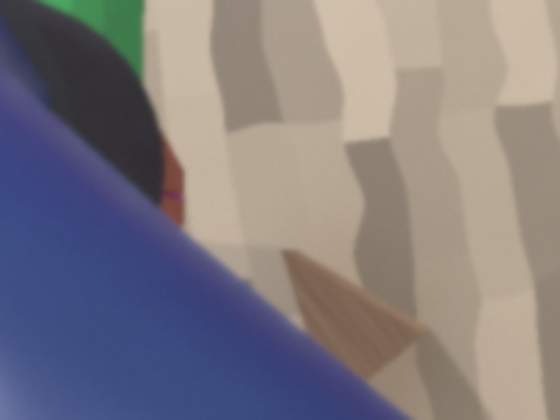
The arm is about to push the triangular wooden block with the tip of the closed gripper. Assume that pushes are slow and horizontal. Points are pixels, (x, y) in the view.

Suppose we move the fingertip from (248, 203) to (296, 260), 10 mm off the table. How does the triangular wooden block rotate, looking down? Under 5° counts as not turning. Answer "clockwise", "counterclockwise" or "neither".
neither
